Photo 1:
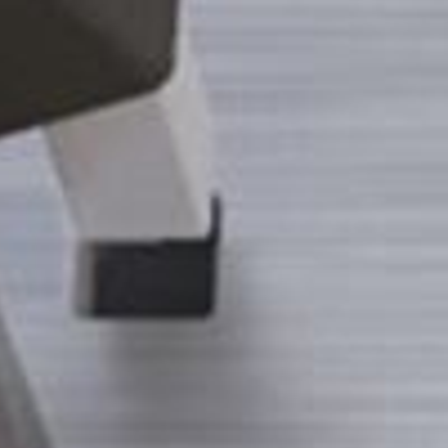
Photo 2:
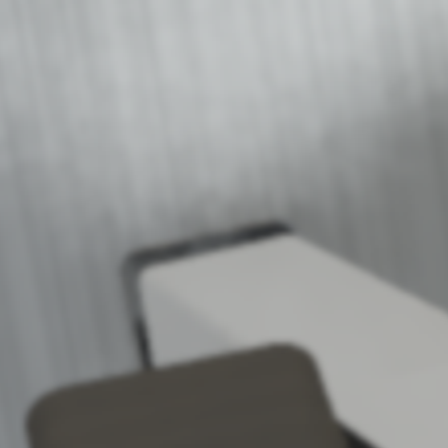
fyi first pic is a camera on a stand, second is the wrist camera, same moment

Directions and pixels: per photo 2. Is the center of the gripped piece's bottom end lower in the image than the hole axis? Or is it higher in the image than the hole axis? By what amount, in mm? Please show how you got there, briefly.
Tip at (229, 329), hole at (221, 319)
Gap along the axis ≈ 7.6 mm
Pushed straight in, it lands at (212, 308)
Its miss has a component of 10.7 px up in the image
Scale that way ≈ 19.48 px/mm
Offset = 10.7 / 19.48 = 0.5 mm
Answer: higher, 0.5 mm
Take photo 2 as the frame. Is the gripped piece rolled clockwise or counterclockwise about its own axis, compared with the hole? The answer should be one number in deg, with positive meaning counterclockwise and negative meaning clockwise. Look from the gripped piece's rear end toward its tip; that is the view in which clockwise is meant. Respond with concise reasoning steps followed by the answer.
Across its tip, its midline runs from (159, 345) to (298, 313)
Matched to the hole, that would run from (159, 344) to (298, 313)
So it's rolled about 0°
Answer: 0
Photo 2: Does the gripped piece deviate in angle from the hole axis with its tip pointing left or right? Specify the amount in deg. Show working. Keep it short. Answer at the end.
Tip at (229, 329)
20 mm back along its center line: (344, 410)
If it were straight, that would be at (283, 396)
The difference has a component of 63.1 px right
At about 24.83 px/mm, that's 63.1 / 24.83 = 2.5 mm
Its rear end leans asin(2.5 / 20) = 7° that way, so its tip points left
Answer: left, 7°
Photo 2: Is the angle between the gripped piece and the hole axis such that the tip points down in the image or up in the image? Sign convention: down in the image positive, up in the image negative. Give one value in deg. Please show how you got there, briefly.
Tip at (229, 329)
20 mm back along its center line: (344, 410)
If it were straight, that would be at (283, 396)
The difference has a component of 13.5 px down in the image
At about 23.98 px/mm, that's 13.5 / 23.98 = 0.6 mm
Its rear end leans asin(0.6 / 20) = 2° that way, so its tip points up in the image
Answer: -2
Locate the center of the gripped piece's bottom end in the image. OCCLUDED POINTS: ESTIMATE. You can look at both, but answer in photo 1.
(147, 182)
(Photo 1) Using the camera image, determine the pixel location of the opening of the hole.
(146, 255)
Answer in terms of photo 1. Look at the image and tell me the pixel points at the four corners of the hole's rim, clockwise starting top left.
(80, 195), (221, 195), (213, 317), (71, 317)
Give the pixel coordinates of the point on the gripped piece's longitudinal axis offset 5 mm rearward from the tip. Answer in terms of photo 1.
(135, 145)
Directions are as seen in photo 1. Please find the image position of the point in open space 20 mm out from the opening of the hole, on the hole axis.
(118, 71)
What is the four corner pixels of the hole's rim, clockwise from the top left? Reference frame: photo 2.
(122, 254), (292, 219), (319, 383), (151, 416)
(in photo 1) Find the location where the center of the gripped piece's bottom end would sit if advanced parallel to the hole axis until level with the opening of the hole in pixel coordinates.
(157, 250)
